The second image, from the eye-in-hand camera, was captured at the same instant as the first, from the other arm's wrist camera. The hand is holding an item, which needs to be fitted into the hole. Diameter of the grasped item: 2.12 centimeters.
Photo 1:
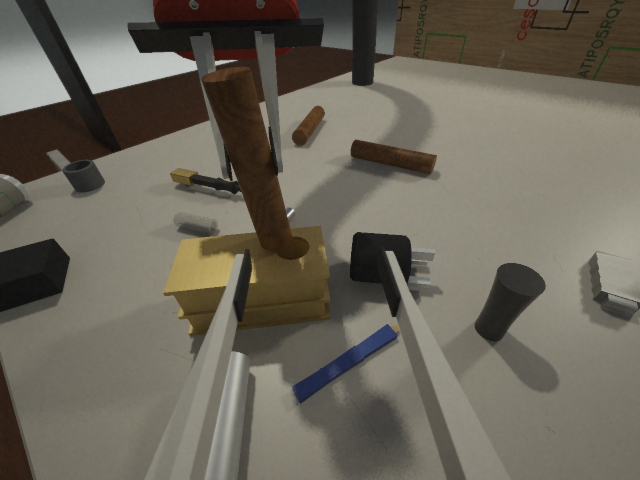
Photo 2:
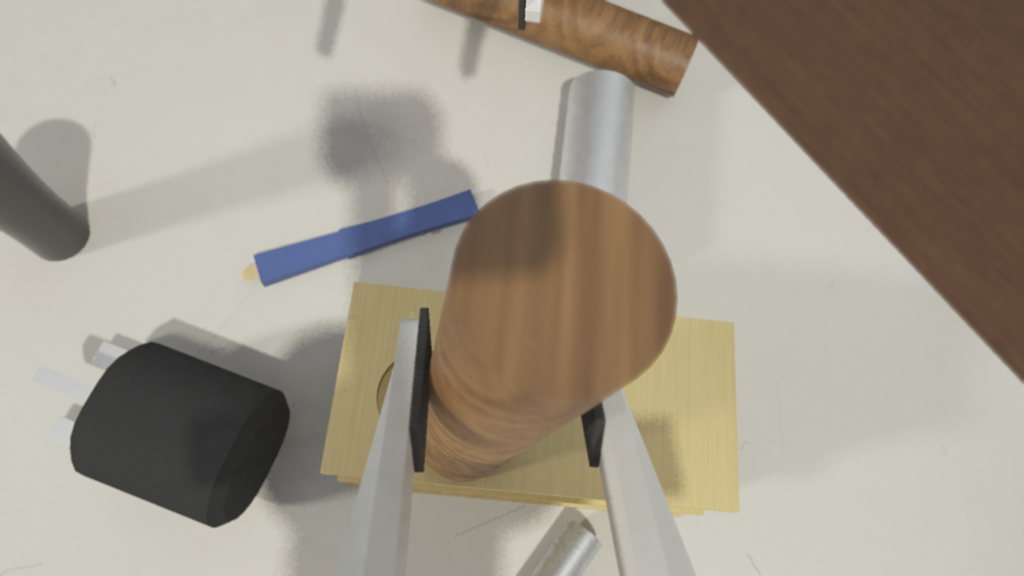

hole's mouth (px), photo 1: [292, 247]
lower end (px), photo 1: [276, 239]
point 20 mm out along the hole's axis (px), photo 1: [289, 222]
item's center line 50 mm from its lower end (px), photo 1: [255, 170]
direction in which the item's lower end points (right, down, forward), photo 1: [0.12, 0.73, 0.68]
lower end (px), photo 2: [464, 432]
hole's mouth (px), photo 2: [423, 395]
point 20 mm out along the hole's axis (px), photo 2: [419, 376]
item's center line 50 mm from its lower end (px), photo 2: [495, 386]
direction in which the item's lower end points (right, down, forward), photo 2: [-0.16, 0.34, 0.93]
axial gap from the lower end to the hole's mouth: 1.7 mm
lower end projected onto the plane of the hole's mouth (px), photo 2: [463, 433]
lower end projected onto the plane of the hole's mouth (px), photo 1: [276, 241]
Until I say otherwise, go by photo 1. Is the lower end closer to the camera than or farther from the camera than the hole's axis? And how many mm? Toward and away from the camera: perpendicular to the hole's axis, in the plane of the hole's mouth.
farther, 8.4 mm
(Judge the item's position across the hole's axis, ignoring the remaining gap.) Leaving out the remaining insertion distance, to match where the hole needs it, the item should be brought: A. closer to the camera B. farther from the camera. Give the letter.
A
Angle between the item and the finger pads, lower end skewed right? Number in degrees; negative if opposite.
7
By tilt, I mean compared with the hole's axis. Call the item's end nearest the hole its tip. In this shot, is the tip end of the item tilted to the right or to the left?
It's tilted to the right.
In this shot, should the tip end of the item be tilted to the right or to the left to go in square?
It should be tilted to the left.
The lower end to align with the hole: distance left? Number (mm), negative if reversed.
-9.3
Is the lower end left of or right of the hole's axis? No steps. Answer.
left
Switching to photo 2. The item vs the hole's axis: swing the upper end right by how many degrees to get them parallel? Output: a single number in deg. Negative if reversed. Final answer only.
-5
